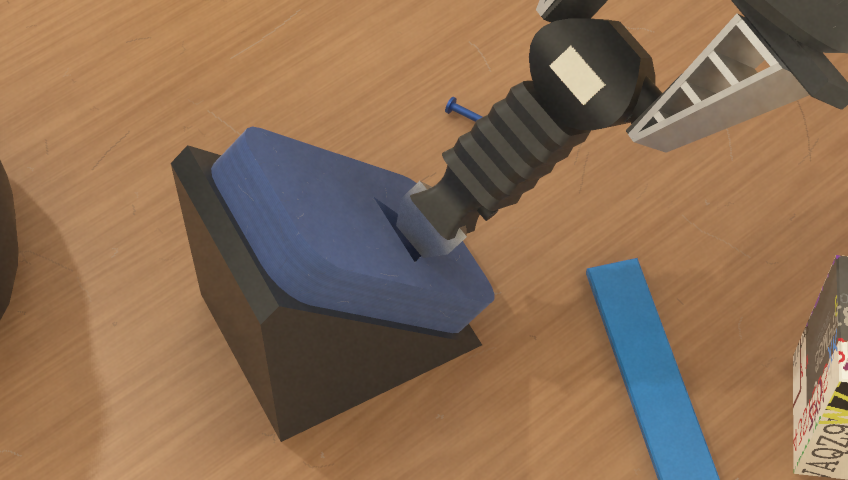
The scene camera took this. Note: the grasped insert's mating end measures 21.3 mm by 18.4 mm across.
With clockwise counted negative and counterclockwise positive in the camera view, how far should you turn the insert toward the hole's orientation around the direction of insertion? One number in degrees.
-20.9°
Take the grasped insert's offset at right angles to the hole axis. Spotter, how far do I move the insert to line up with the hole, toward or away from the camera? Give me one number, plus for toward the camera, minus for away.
-3.0 mm
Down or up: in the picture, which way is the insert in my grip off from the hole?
down
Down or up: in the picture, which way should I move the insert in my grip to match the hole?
up
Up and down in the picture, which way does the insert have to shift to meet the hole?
Up
